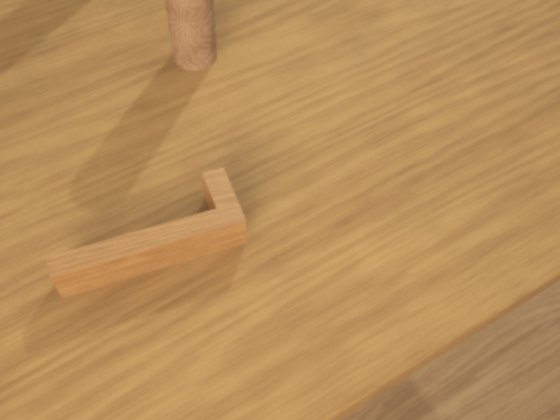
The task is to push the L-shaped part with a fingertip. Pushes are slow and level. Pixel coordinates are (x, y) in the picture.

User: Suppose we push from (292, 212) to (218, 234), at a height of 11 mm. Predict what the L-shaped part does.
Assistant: It slides along with almost no turn.
